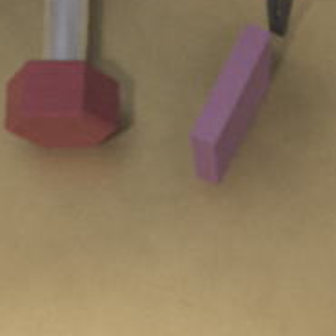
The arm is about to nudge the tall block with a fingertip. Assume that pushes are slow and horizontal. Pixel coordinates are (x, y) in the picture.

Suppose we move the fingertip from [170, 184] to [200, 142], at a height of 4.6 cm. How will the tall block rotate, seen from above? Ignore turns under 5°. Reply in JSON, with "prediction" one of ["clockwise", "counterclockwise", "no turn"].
{"prediction": "no turn"}
